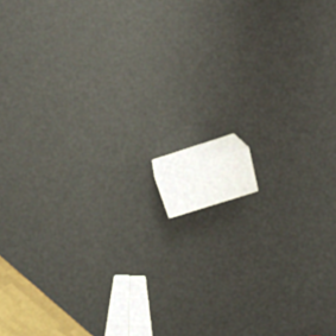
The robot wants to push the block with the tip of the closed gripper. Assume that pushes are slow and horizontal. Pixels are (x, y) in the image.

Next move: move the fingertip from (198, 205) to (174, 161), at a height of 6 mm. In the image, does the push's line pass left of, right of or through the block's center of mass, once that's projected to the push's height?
Left of it

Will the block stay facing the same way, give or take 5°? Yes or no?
No
